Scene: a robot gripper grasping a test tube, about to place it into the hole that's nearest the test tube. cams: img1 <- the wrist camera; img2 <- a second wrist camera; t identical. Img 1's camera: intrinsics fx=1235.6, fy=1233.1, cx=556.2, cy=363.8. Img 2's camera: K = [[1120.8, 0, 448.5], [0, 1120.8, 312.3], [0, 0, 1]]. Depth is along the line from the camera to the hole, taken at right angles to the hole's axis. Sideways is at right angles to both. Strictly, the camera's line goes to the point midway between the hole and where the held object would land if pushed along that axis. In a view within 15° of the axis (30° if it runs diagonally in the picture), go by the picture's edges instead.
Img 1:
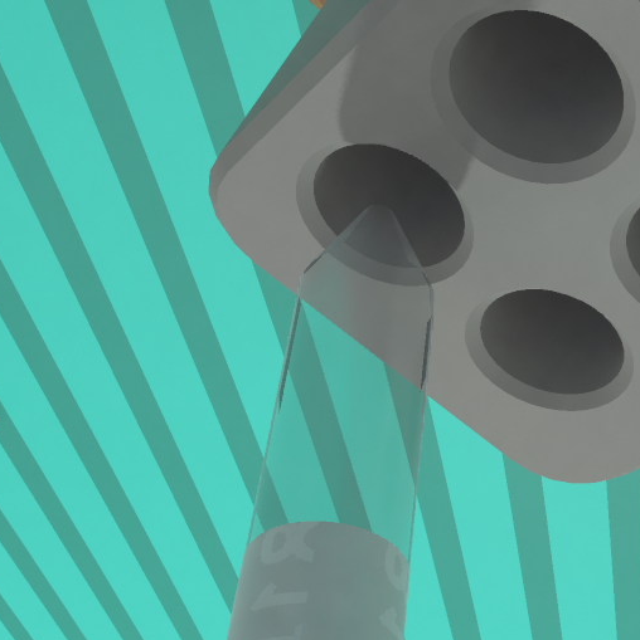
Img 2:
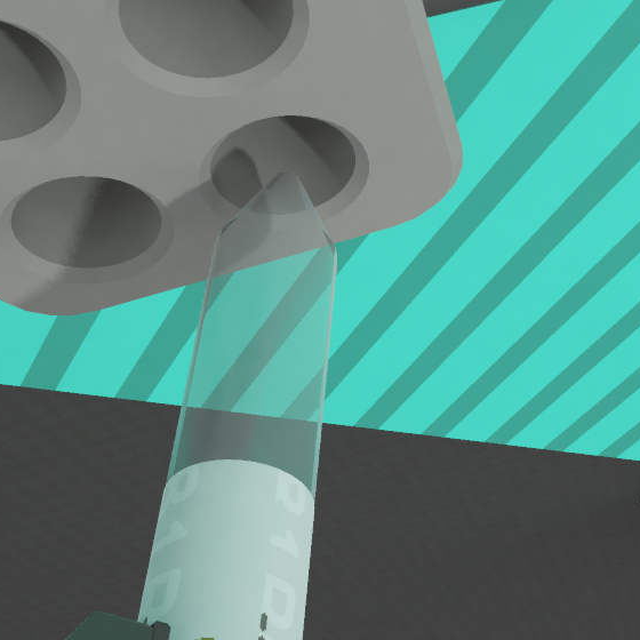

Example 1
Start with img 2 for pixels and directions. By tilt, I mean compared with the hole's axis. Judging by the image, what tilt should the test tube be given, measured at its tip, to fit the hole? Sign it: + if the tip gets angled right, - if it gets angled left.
-11°

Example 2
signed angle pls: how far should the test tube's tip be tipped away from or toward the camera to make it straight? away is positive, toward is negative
-8°

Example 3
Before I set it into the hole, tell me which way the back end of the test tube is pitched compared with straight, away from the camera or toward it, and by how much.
Toward the camera by 8°
